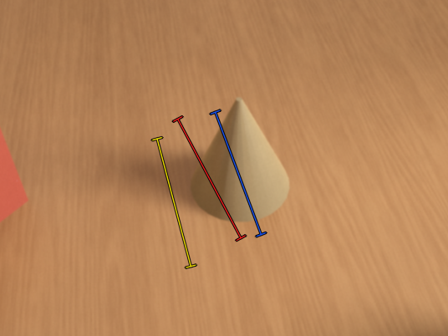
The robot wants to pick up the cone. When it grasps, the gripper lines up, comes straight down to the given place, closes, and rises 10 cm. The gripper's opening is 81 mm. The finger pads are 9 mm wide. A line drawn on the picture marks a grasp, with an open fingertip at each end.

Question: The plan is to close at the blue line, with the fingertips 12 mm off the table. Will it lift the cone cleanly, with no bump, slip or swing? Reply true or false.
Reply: true
